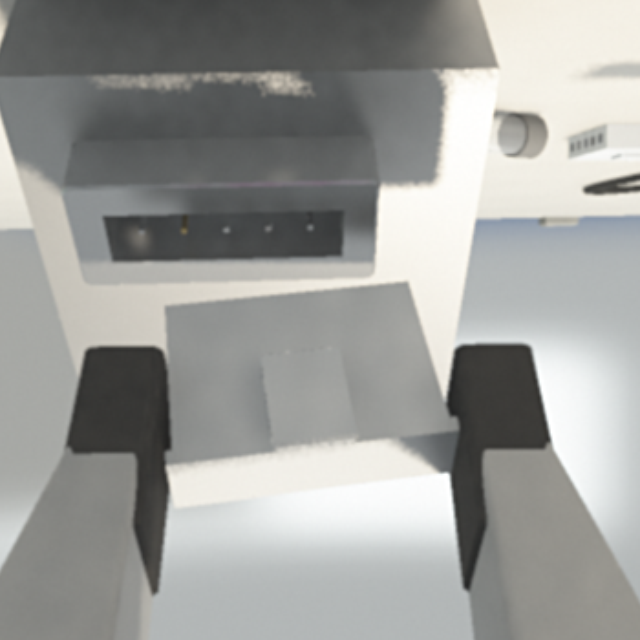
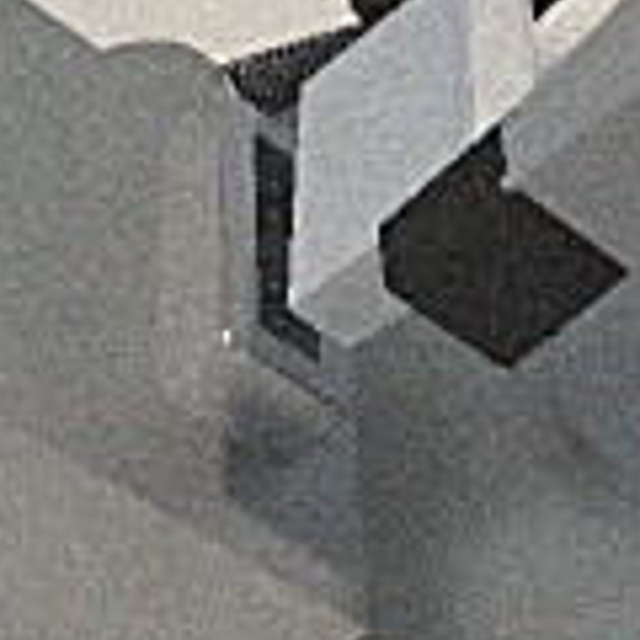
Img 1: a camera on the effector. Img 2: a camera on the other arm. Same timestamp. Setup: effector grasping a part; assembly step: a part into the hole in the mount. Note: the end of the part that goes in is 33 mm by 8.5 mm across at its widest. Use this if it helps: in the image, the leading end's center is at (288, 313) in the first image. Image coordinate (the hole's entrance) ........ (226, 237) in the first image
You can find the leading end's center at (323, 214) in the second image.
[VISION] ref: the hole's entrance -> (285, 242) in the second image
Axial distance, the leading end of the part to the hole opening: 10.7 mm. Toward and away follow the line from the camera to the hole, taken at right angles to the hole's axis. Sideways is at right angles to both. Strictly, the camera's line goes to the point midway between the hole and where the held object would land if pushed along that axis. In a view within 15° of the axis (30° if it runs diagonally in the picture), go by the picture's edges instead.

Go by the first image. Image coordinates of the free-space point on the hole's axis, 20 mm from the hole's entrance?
(222, 342)
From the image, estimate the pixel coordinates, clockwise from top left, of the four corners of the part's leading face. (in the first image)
(164, 303), (408, 279), (403, 321), (171, 346)
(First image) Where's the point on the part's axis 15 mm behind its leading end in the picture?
(303, 397)
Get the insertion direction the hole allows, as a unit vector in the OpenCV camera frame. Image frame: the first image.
[-0.05, -0.75, 0.66]
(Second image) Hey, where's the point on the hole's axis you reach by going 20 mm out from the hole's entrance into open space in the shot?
(412, 133)
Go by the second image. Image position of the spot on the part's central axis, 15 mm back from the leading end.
(424, 137)
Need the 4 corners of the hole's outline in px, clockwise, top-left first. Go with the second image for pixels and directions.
(253, 129), (309, 169), (321, 365), (259, 325)
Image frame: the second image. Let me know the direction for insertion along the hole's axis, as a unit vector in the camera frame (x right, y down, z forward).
[-0.68, 0.56, 0.48]
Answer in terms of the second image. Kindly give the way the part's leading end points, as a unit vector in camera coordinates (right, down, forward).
[-0.68, 0.49, 0.55]
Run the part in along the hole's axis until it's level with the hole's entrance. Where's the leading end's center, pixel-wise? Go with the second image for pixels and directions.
(255, 272)
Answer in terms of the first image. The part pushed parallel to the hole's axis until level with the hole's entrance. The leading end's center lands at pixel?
(287, 260)
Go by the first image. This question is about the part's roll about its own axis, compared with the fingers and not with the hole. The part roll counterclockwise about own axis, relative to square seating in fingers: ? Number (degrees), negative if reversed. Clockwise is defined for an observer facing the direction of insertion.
0.0
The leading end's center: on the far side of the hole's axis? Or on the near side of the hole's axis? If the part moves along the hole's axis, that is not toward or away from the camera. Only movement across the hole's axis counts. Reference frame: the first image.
far side
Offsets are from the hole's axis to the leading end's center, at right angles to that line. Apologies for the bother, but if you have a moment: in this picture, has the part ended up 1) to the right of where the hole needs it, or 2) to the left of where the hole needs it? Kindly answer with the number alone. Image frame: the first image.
1
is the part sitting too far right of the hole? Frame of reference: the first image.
yes
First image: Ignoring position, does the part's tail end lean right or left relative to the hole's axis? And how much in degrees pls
6.1 degrees right
